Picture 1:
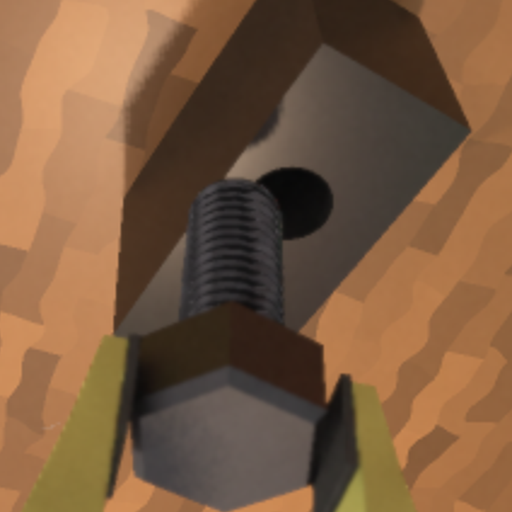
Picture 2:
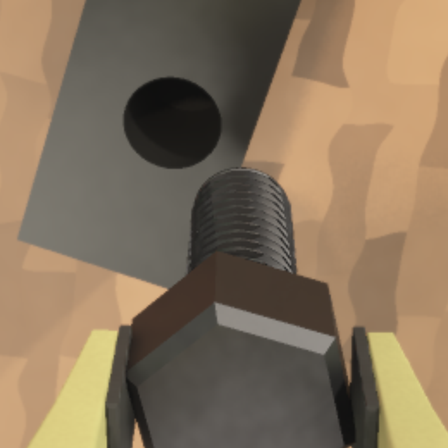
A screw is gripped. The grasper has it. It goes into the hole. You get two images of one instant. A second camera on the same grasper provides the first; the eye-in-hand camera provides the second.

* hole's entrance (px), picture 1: (289, 204)
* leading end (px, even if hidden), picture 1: (235, 214)
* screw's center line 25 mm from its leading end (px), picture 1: (231, 311)
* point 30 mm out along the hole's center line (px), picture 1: (304, 309)
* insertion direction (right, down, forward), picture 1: [-0.06, -0.67, 0.74]
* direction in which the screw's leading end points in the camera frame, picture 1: [0.01, -0.66, 0.75]
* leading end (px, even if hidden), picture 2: (241, 210)
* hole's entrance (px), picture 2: (172, 123)
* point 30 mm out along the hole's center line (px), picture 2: (146, 200)
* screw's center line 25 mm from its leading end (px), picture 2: (241, 291)
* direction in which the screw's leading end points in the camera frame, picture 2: [0.03, -0.33, 0.94]
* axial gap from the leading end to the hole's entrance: 17 mm
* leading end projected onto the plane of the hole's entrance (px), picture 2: (248, 165)
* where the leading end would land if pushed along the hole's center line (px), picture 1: (231, 159)
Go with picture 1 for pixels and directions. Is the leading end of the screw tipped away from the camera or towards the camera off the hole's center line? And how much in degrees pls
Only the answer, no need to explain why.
1.2° away
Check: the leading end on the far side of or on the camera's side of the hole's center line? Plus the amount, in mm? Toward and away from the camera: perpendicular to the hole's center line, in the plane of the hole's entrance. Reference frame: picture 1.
12 mm to the camera's side
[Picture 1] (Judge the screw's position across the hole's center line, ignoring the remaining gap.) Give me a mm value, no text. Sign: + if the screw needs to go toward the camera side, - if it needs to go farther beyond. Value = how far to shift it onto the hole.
-12
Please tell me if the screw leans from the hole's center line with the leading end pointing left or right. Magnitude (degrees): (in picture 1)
3.7° right
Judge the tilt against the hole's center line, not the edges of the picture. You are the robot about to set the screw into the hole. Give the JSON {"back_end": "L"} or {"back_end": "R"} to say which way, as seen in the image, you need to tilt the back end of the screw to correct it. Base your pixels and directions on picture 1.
{"back_end": "R"}
